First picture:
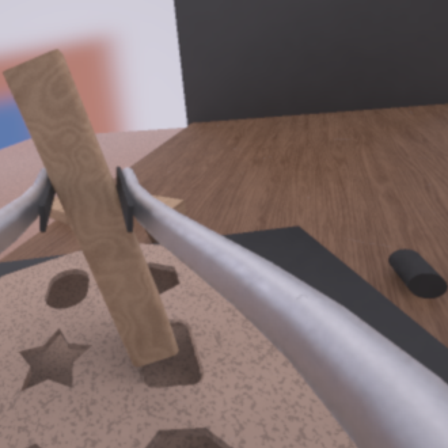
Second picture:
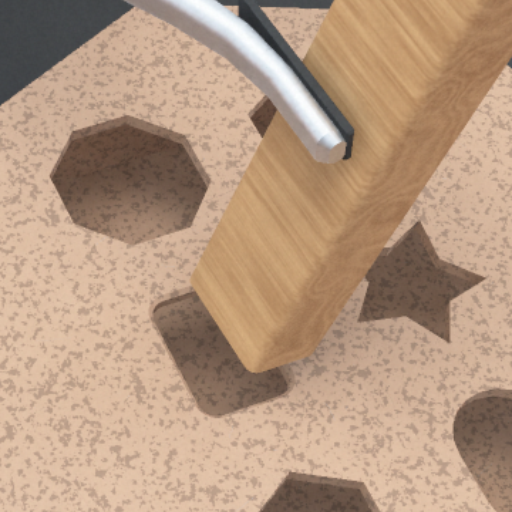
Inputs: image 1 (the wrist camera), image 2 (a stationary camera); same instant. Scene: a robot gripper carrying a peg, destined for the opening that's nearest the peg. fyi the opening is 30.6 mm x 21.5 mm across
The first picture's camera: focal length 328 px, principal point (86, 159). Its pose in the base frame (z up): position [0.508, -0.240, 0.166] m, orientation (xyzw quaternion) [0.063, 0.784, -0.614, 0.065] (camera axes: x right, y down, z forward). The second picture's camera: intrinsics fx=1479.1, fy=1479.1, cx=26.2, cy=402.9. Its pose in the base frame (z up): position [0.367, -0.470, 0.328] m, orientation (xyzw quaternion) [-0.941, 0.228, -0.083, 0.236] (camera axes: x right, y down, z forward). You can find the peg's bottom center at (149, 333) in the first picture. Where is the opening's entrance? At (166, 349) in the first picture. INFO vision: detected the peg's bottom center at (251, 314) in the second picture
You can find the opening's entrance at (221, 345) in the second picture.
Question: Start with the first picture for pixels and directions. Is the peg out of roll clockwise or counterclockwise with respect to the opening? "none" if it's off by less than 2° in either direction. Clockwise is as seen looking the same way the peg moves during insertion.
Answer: counterclockwise

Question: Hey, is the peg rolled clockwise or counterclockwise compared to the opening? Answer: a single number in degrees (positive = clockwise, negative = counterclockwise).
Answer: -4

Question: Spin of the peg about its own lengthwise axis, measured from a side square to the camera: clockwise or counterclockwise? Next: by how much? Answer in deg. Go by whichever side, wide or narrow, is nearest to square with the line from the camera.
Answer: 7° clockwise

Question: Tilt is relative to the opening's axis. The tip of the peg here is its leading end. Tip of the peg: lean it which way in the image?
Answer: Left

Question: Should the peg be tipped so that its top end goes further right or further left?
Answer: right

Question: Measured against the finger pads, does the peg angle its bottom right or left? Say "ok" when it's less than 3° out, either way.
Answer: right

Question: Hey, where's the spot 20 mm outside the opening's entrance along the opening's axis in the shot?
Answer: (160, 307)

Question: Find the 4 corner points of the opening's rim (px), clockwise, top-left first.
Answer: (137, 323), (185, 319), (204, 381), (143, 386)

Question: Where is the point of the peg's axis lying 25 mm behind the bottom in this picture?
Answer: (127, 281)

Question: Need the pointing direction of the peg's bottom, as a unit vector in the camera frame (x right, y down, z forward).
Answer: [0.37, 0.90, 0.22]

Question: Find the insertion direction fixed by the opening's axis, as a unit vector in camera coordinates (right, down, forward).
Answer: [0.18, 0.95, 0.24]

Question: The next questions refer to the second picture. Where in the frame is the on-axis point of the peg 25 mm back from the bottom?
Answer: (295, 240)

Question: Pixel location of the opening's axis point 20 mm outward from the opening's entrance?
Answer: (237, 294)

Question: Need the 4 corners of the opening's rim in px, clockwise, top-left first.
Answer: (146, 304), (234, 275), (297, 387), (207, 419)

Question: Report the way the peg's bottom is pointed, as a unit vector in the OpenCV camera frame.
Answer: [-0.23, 0.54, 0.81]

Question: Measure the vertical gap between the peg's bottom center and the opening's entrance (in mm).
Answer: 8.7

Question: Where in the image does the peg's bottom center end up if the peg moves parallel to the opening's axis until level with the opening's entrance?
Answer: (244, 336)

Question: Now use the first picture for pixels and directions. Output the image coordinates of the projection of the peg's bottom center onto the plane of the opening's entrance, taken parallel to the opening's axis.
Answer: (152, 351)

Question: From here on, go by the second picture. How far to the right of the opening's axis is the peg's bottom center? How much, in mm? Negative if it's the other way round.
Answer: 4.1

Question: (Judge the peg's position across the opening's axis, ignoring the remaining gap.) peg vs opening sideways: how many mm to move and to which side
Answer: 4.1 mm, left

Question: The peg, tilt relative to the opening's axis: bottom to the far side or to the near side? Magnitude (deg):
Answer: 8° to the near side

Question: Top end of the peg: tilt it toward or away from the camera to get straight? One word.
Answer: toward
